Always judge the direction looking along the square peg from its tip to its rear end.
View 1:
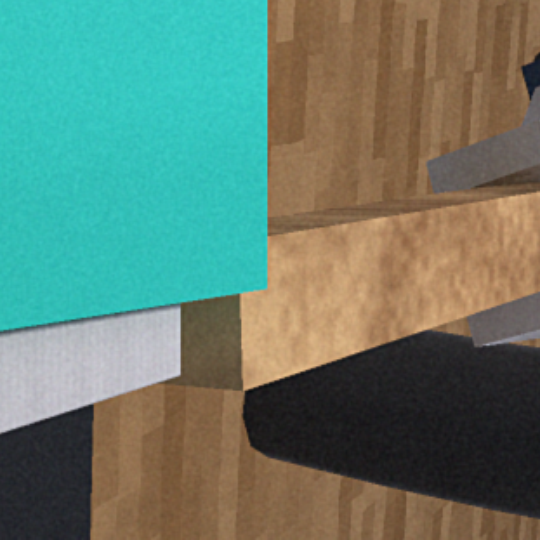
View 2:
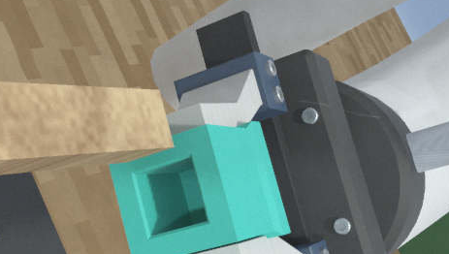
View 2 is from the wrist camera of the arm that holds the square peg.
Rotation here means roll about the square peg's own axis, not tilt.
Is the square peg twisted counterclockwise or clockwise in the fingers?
clockwise

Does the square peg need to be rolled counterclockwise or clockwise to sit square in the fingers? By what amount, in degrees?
17° counterclockwise
